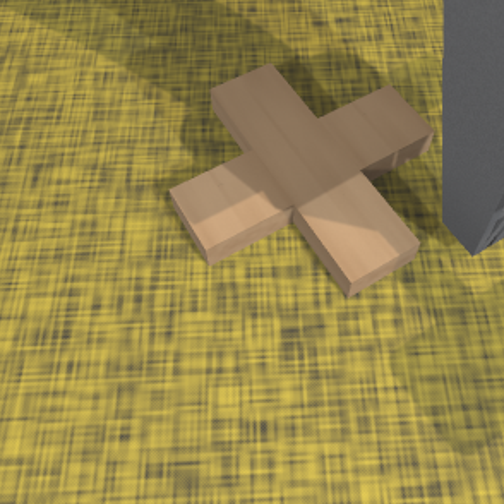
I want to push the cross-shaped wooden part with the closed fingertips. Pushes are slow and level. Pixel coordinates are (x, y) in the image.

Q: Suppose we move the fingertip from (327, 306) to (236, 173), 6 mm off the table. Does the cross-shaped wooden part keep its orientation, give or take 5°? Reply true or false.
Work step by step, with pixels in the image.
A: In the image, it goes mostly up.
The center of mass is at (305, 169).
The push's line passes left of the center of mass.
Pushing up, left of the center of mass, turns it clockwise.
Answer: false
